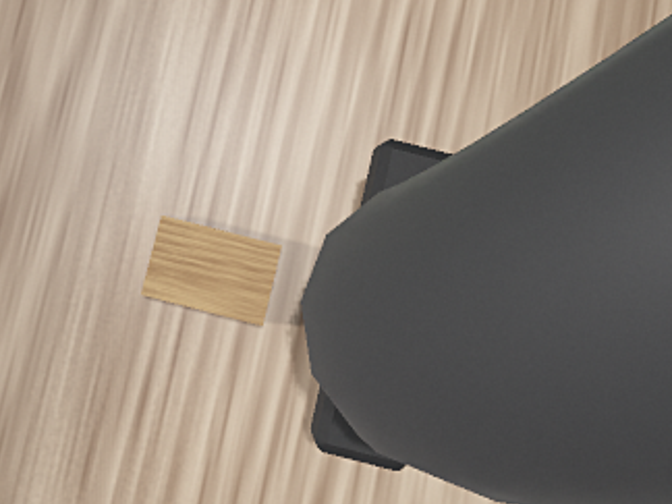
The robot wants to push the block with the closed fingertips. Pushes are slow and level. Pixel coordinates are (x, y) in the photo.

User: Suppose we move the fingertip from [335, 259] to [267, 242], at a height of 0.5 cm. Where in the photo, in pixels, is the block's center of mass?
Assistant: [212, 269]

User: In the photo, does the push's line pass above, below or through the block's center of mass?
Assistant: Above it

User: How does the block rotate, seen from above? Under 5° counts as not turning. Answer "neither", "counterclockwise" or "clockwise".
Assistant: counterclockwise
